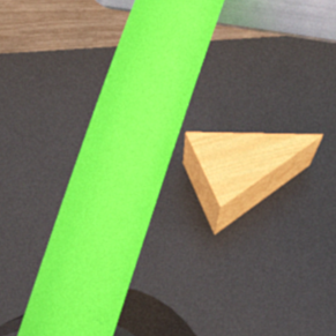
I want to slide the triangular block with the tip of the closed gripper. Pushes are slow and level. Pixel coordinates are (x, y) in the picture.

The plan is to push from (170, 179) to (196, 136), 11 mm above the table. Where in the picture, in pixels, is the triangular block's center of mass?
(240, 171)

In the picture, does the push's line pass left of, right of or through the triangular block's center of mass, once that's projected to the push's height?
Left of it

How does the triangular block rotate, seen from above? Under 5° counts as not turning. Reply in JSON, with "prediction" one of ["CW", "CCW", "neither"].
{"prediction": "CW"}
